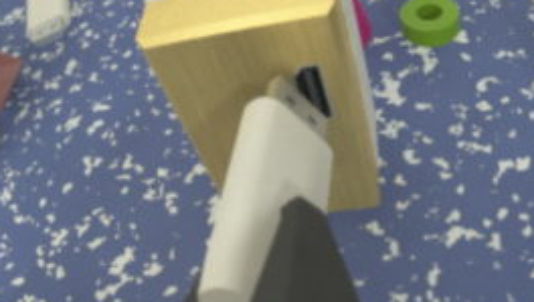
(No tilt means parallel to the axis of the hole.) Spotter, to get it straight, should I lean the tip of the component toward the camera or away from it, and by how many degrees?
Toward the camera, 5°
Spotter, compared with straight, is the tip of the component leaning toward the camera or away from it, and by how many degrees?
Away from the camera, 5°
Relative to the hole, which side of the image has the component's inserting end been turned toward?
Right
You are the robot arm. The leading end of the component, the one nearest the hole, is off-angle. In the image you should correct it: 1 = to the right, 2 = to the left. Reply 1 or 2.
2
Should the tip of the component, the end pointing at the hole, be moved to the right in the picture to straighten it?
No
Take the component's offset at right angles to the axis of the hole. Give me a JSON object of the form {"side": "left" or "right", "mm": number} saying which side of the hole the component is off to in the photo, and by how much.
{"side": "left", "mm": 3.4}
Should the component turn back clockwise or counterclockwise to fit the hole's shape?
clockwise
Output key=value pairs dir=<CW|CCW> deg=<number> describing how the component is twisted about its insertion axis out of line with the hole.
dir=CCW deg=30
